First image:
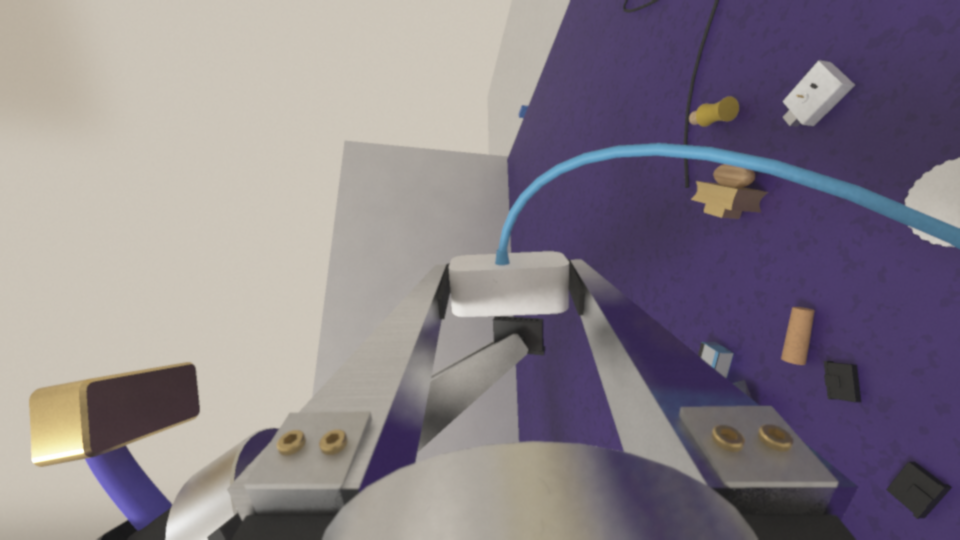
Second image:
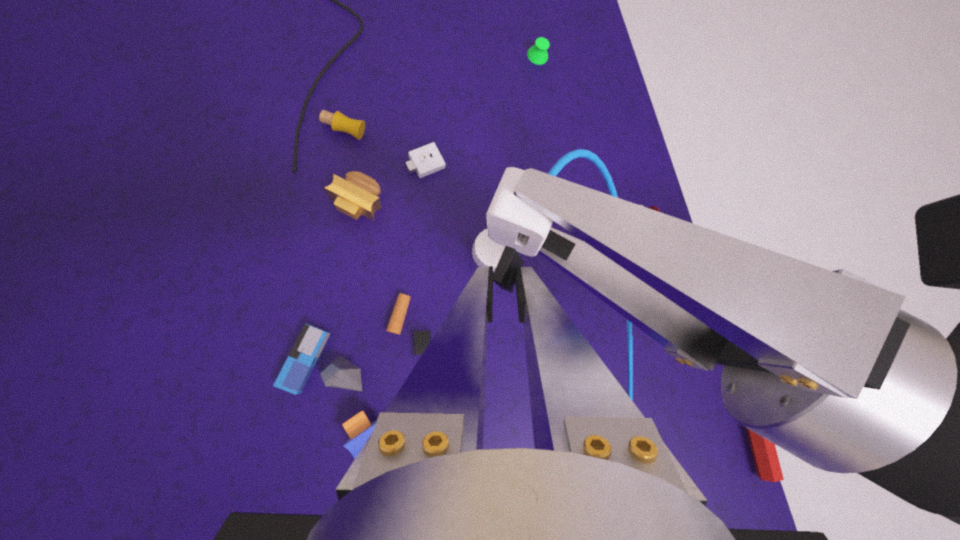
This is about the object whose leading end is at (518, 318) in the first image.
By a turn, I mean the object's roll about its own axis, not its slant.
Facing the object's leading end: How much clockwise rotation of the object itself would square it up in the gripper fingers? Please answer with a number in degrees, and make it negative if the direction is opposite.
-14
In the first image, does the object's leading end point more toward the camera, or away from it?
Toward
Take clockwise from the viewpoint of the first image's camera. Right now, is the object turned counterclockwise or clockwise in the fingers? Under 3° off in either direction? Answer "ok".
Clockwise
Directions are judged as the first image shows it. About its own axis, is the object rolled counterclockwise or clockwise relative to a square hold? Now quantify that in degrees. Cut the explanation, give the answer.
14° clockwise
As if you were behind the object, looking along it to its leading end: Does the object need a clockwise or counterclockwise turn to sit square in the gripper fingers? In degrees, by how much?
14° clockwise
